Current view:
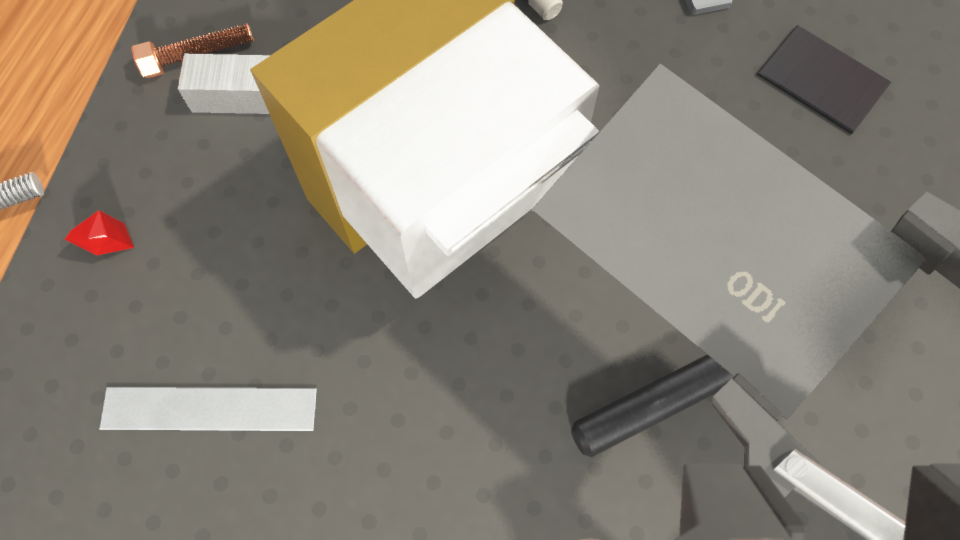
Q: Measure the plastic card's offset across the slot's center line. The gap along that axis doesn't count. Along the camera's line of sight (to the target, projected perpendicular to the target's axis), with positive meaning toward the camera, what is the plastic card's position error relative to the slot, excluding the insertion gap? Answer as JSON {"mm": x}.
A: {"mm": 4.4}
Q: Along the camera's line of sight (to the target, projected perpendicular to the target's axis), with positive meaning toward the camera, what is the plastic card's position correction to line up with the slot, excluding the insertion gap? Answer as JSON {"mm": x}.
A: {"mm": -4.4}
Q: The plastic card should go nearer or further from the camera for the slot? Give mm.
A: Further, 4.4 mm.
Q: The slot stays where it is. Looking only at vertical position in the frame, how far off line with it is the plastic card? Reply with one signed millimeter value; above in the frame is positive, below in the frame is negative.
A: +25.2 mm
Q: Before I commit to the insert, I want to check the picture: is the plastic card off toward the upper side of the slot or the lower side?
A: It's off toward the upper side in the picture.
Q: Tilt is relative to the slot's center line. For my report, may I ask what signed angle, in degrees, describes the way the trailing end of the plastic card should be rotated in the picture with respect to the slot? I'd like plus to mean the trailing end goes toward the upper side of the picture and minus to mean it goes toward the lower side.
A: -6°
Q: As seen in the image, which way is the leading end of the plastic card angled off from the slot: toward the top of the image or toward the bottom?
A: bottom
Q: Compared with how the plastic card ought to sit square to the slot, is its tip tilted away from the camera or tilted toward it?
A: Toward it
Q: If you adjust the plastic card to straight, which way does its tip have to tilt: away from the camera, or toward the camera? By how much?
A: Away from the camera, 2 degrees
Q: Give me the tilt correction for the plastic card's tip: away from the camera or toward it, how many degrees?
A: Away from the camera, 2°
